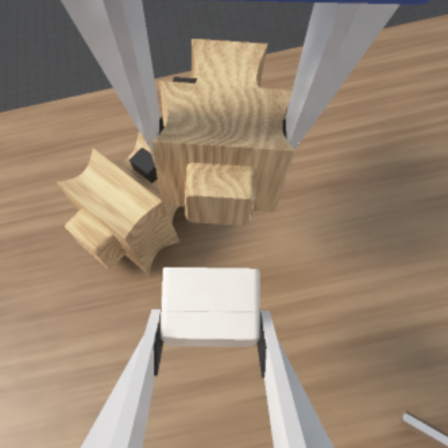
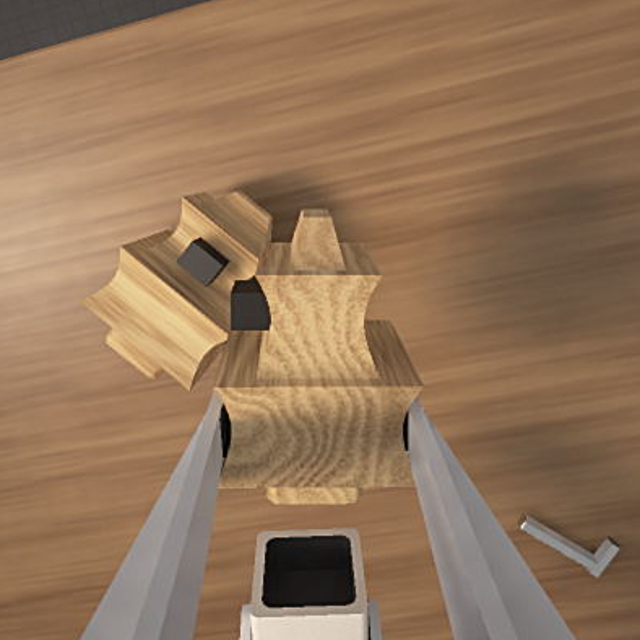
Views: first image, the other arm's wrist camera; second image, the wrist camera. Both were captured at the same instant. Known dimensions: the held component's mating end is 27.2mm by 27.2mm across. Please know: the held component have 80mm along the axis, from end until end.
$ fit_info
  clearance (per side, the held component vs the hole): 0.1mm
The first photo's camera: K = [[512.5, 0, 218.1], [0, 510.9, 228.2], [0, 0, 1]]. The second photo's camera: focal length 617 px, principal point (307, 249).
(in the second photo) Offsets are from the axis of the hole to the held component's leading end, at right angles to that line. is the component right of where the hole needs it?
yes

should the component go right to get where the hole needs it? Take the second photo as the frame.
no

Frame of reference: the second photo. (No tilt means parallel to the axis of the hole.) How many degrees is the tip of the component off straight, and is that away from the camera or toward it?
5°, toward the camera

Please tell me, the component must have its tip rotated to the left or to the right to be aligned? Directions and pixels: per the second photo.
To the right.

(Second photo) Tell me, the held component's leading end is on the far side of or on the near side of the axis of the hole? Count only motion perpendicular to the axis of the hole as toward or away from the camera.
far side

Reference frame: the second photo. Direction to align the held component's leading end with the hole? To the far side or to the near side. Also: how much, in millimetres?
5.3 mm to the near side

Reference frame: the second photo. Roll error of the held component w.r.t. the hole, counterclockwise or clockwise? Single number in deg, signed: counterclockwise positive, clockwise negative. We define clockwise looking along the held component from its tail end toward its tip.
+1
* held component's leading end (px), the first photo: (218, 211)
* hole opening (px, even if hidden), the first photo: (211, 278)
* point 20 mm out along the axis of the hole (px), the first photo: (212, 227)
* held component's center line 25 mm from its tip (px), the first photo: (222, 157)
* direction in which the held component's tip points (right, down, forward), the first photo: [-0.05, 0.92, -0.39]
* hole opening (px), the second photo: (308, 569)
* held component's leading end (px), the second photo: (313, 478)
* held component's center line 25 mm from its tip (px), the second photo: (314, 400)
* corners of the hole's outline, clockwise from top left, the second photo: (266, 537), (349, 534), (357, 605), (261, 608)
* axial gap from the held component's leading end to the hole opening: 28.5 mm
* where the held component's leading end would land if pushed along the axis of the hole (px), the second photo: (316, 555)
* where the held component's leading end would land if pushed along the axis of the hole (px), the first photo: (217, 281)

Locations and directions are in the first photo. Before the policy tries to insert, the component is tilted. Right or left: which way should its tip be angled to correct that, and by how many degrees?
Right, 2 degrees

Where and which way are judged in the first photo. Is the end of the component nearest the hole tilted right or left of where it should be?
left
